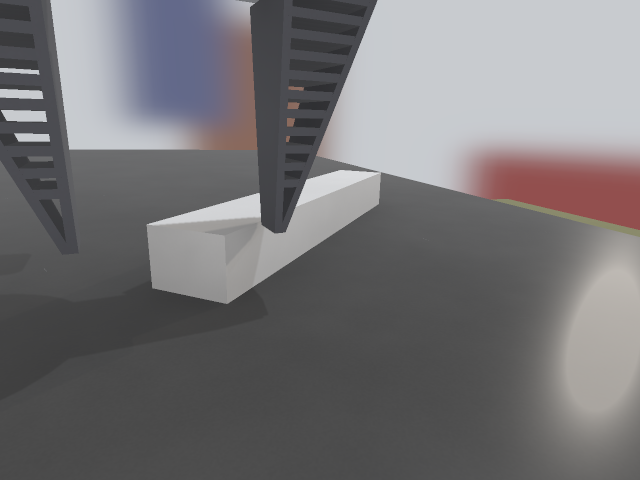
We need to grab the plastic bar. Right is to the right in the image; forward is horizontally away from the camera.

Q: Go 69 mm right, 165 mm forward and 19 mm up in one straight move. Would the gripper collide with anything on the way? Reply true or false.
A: false
